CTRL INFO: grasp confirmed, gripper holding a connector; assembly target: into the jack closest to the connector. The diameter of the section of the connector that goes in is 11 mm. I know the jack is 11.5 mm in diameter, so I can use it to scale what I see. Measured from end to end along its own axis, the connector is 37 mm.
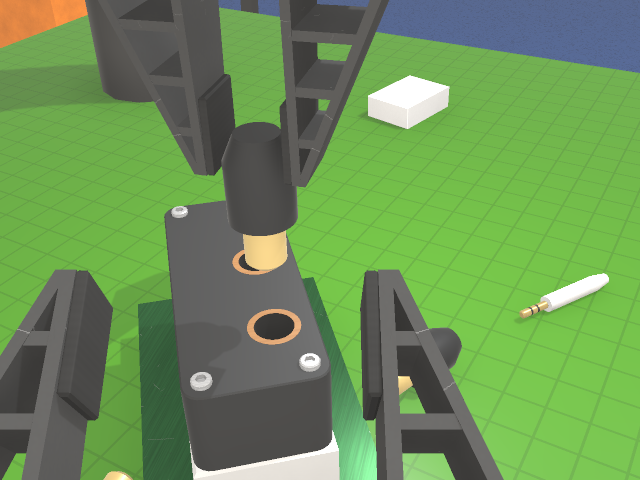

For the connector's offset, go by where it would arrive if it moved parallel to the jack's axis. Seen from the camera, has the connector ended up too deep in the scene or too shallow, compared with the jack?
Too shallow

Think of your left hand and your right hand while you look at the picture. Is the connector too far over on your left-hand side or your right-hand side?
It's too far over on the left-hand side.

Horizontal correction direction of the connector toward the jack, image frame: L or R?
R

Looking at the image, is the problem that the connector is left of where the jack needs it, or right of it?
It's left of it.
